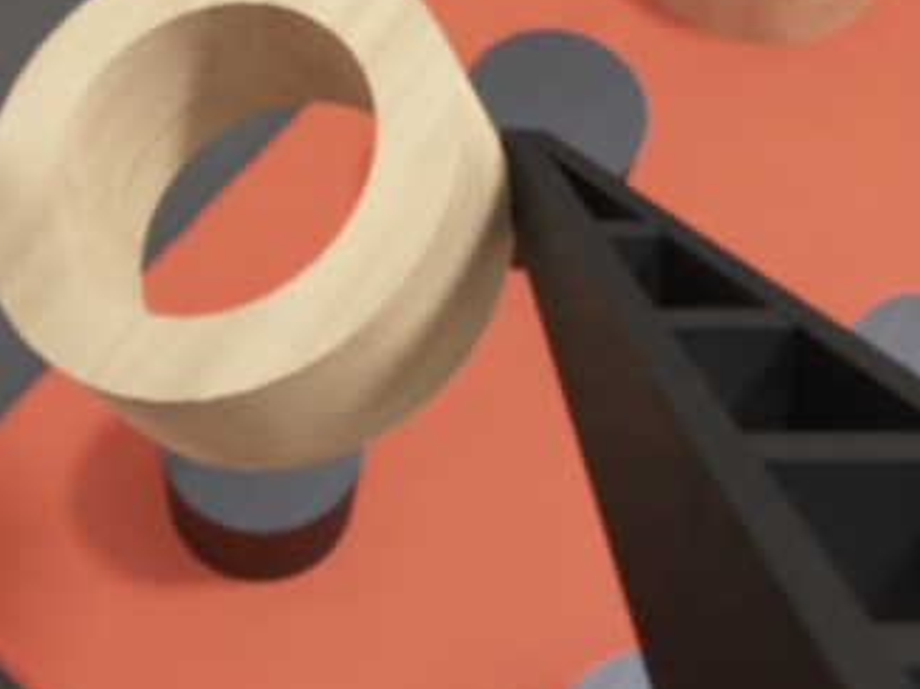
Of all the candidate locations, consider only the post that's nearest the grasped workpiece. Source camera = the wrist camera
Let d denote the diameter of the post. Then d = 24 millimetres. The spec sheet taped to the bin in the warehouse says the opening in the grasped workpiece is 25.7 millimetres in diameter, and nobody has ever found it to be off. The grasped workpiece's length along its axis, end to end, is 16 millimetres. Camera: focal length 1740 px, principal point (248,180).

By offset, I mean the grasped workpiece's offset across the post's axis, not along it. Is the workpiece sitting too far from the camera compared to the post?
No
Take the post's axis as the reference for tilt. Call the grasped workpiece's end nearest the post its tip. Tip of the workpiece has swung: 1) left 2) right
2
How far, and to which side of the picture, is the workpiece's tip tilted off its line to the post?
21° to the right
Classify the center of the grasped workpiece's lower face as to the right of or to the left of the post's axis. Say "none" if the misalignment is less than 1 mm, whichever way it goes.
right
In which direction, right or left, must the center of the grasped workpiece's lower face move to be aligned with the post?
left
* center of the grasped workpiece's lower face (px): (285,243)
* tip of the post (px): (262,429)
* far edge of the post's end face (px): (265,332)
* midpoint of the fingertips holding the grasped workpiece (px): (248,155)
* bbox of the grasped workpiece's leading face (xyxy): [75, 40, 515, 470]
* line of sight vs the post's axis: 19°
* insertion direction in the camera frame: [0.00, 0.45, 0.89]
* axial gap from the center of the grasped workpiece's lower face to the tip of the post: 63 mm
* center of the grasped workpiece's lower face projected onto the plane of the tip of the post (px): (274,476)
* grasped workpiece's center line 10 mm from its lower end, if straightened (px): (287,188)
